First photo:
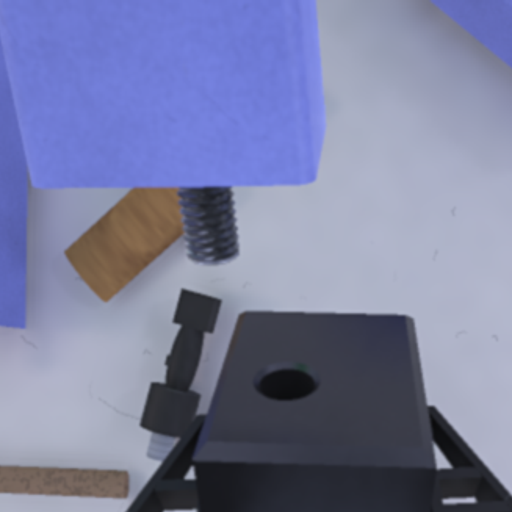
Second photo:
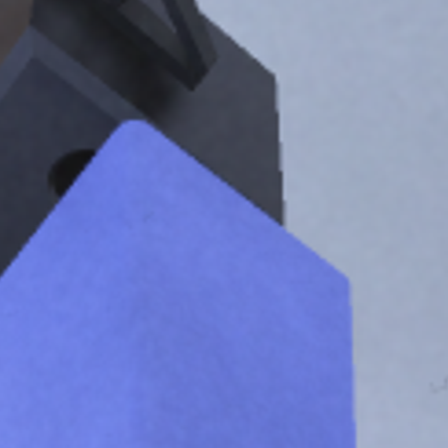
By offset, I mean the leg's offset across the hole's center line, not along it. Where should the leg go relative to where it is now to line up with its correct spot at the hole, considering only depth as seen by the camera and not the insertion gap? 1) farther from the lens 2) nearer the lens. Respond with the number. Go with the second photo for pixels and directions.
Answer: 1
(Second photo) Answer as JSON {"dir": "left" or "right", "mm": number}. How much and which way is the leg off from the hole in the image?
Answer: {"dir": "right", "mm": 9.0}
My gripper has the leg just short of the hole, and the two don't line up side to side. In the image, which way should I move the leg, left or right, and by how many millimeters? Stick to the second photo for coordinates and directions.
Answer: Left, 9.0 mm
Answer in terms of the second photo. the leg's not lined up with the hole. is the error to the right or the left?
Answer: to the right
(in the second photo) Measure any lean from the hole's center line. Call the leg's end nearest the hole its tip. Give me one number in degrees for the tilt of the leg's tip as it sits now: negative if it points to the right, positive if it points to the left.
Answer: +2°
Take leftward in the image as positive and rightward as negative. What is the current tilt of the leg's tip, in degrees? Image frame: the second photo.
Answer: 2°
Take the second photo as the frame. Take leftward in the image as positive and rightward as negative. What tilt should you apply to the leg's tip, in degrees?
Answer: -2°
